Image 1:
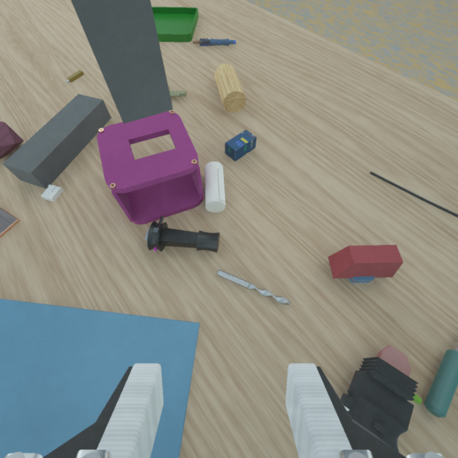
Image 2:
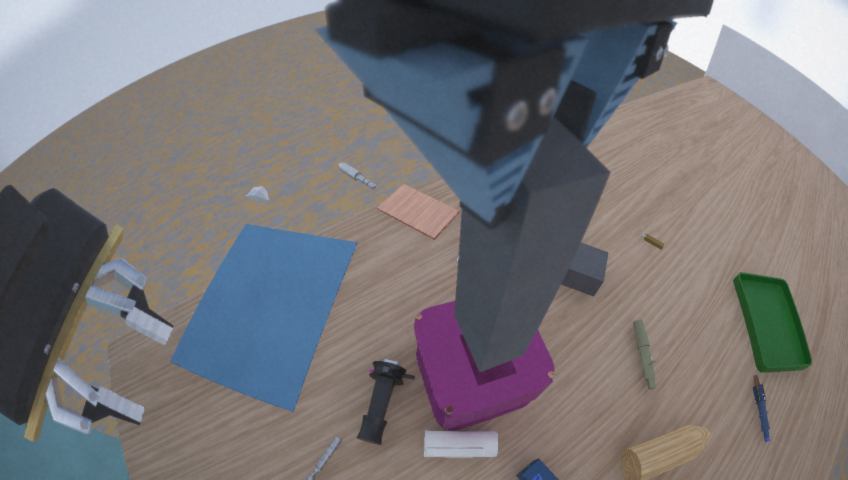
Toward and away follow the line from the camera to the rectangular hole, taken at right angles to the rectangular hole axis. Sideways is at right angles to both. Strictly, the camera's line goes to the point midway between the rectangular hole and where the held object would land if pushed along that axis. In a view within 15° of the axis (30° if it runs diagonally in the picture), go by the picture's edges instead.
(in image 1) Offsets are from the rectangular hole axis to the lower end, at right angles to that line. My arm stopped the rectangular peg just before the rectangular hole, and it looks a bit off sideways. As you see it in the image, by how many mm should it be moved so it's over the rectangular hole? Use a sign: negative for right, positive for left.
+3.4 mm

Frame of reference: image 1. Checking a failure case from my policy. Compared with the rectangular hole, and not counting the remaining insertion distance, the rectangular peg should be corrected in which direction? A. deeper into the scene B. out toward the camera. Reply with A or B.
A

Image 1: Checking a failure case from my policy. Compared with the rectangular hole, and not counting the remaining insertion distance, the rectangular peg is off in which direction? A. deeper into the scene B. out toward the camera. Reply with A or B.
B

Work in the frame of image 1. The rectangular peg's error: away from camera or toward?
Toward the camera.

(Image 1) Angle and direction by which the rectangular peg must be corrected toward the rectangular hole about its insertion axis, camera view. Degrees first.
3° clockwise

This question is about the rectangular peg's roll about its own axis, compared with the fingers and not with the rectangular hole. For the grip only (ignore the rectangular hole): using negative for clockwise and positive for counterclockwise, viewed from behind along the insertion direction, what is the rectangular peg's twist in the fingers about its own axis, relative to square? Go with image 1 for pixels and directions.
-22°
